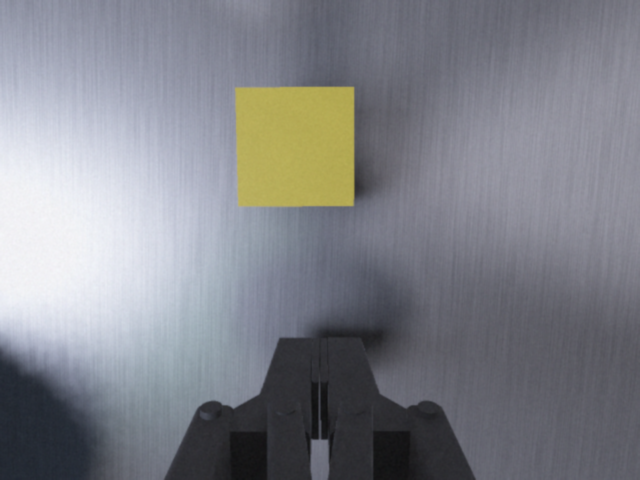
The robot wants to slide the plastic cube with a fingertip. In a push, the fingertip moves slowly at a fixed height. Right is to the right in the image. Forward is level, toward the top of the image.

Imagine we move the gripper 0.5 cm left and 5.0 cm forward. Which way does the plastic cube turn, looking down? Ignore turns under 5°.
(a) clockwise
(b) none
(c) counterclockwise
b
